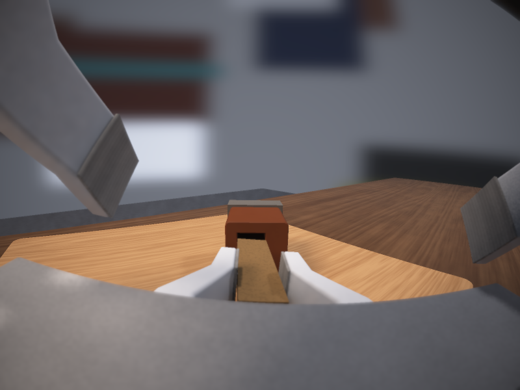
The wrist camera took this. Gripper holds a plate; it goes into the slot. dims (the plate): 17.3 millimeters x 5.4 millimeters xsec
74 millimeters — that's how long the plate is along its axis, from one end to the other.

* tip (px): (251, 243)
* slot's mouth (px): (251, 237)
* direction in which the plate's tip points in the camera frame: [-0.08, -0.10, 0.99]
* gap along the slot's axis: 7.7 mm
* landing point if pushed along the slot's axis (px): (251, 239)
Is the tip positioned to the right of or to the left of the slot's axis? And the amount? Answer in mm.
0.0 mm
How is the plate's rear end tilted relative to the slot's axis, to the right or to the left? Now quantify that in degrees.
2.4 degrees right
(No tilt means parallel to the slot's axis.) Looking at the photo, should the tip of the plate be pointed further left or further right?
It should be pointed further right.
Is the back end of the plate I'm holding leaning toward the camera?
Yes.
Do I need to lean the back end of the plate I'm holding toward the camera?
No.
